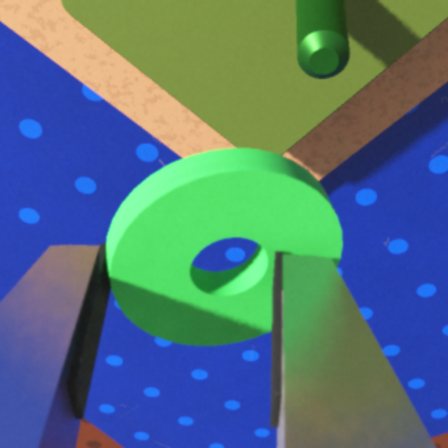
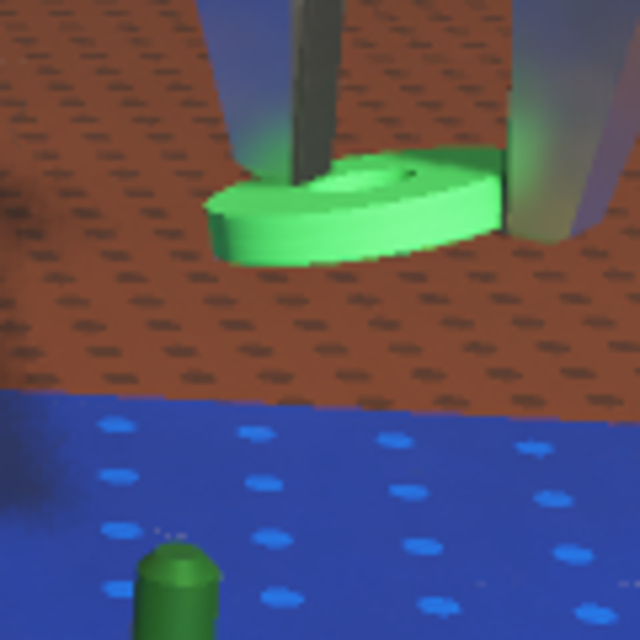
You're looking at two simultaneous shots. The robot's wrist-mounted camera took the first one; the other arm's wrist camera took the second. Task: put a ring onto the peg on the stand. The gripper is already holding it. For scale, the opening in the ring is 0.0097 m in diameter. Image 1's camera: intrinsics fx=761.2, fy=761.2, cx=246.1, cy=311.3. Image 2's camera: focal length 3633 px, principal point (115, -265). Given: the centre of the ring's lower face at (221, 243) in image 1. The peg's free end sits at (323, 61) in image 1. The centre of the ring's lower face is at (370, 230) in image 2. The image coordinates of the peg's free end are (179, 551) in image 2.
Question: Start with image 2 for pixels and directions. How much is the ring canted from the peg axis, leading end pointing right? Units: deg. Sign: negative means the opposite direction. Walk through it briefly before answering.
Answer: Leading end at (370, 230)
10 mm back along its center line: (352, 120)
If it were straight, that would be at (378, 122)
The difference has a component of 25.5 px left
At about 11.19 px/mm, that's 25.5 / 11.19 = 2.3 mm
Its back end leans asin(2.3 / 10) = 13° that way, so its leading end points right
Answer: +13
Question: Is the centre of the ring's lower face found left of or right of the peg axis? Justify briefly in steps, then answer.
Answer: Leading end at (370, 230), peg at (179, 551)
Gap along the axis ≈ 31.6 mm
Pushed straight on, it lands at (344, 564)
Its miss has a component of 166.2 px right
Scale that way ≈ 10.97 px/mm
Offset = 166.2 / 10.97 = 15.2 mm
Answer: right
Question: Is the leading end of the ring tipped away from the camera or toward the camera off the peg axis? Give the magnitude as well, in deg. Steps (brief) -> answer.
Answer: If it were straight, the ring would be seen about 73° from end-on
It's seen about 80° from end-on
Its back end leans 80 - 73 = 7° away from the camera, so its leading end points toward the camera
Answer: 7 degrees toward
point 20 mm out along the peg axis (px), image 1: (329, 142)
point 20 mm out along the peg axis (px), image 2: (193, 341)
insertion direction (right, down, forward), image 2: [-0.06, 0.99, 0.16]
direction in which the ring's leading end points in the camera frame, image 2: [0.16, 0.99, 0.03]
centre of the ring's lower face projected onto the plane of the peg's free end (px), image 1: (233, 102)
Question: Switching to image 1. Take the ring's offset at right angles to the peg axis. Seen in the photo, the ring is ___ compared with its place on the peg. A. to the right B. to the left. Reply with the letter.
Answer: B
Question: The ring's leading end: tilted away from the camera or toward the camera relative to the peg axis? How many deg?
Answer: 0 degrees
